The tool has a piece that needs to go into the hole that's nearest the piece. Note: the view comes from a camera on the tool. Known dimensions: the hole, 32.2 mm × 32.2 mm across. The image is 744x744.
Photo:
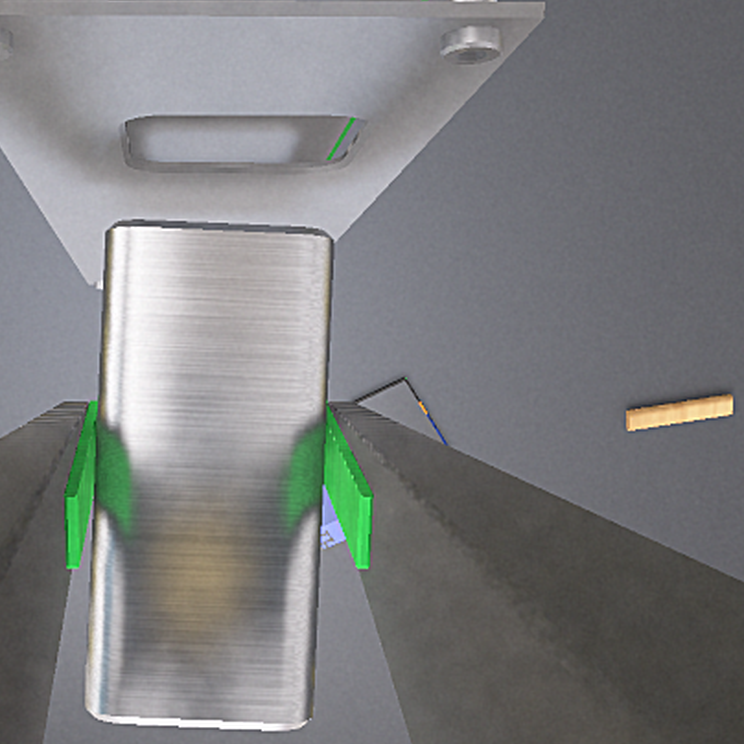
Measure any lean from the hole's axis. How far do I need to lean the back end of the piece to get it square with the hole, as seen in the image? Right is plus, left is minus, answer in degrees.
2°

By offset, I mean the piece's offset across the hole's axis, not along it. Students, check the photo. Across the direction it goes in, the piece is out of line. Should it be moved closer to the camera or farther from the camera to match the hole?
Closer

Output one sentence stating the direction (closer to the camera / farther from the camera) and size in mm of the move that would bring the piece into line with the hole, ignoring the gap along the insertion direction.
Move it 3 mm closer to the camera.

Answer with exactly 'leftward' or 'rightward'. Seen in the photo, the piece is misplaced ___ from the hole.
leftward

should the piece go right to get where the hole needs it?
yes

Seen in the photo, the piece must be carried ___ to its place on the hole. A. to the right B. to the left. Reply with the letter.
A
